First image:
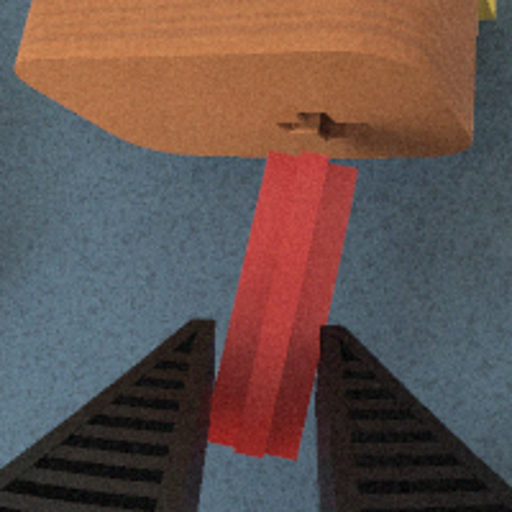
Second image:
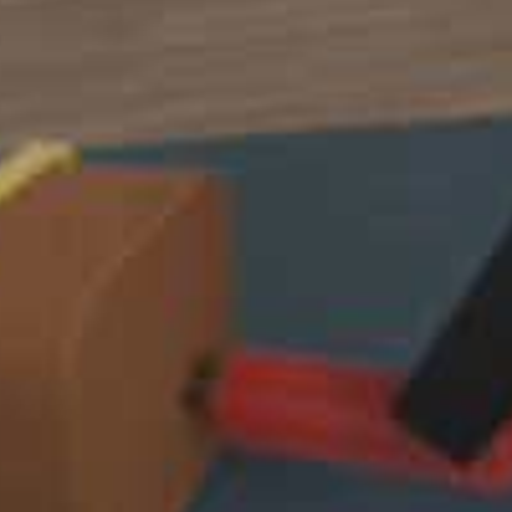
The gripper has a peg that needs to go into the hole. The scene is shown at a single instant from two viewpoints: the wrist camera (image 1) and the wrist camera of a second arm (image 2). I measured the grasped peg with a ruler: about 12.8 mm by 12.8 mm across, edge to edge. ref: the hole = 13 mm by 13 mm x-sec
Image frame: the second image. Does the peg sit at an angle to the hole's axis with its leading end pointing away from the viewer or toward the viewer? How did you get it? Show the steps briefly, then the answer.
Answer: If it were straight, the peg would be seen about 75° from end-on
It's seen about 70° from end-on
Its back end leans 75 - 70 = 5° toward the viewer, so its leading end points away from the viewer
=> away

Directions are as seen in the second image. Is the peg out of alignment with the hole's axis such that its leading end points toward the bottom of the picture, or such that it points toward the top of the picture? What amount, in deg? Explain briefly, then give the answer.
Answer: Leading end at (227, 393)
30 mm back along its center line: (435, 426)
If it were straight, that would be at (439, 415)
The difference has a component of 11.6 px toward the bottom of the picture
At about 7.42 px/mm, that's 11.6 / 7.42 = 1.6 mm
Its back end leans asin(1.6 / 30) = 3° that way, so its leading end points toward the top of the picture
=> up, 3 degrees

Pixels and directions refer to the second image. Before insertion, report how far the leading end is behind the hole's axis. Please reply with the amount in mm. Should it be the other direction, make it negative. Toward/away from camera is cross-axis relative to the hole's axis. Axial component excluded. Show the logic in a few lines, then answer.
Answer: The second image: leading end at (227, 393), hole at (195, 386)
The first image: leading end at (313, 162), hole at (326, 128)
Let g be the gap along the axis, d the offset away from the second image's camera, and s the offset downward in the second image
s ≈ 0.4 mm
In the second image it looks 4.6 mm out along the axis: 0.96 g + 0.29 d = 4.6
In the first image it looks -1.3 mm across the axis (right is positive): 0.99 d - 0.11 s = -1.3
Solving: g = 5.2 mm, d = -1.3 mm
=> -1.3

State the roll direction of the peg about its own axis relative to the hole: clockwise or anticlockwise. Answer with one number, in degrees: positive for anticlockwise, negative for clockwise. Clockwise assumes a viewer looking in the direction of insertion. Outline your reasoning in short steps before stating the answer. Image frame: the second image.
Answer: Across its leading end, its midline runs from (221, 437) to (233, 348)
Matched to the hole, that would run from (228, 432) to (226, 352)
So it's rolled about 24° clockwise
=> -24

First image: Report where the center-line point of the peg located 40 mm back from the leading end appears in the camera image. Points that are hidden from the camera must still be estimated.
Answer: (252, 436)

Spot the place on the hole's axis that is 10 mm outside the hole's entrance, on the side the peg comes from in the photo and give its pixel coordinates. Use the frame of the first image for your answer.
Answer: (318, 195)

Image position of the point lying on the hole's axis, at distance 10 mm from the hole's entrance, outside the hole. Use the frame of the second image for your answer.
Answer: (262, 394)

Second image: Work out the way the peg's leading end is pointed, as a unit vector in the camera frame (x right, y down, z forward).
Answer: [-0.92, -0.12, 0.37]

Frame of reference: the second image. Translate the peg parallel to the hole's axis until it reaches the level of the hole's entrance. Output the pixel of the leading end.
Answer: (192, 389)

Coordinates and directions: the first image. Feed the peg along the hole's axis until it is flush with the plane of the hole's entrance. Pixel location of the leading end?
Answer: (317, 127)

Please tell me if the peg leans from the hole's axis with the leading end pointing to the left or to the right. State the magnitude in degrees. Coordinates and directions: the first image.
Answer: right, 5 degrees

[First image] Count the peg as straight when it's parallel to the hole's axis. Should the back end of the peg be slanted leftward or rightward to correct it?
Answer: It should be slanted rightward.

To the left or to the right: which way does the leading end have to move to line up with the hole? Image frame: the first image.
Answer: right

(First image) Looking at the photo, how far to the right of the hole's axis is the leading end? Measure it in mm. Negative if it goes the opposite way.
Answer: -1.3
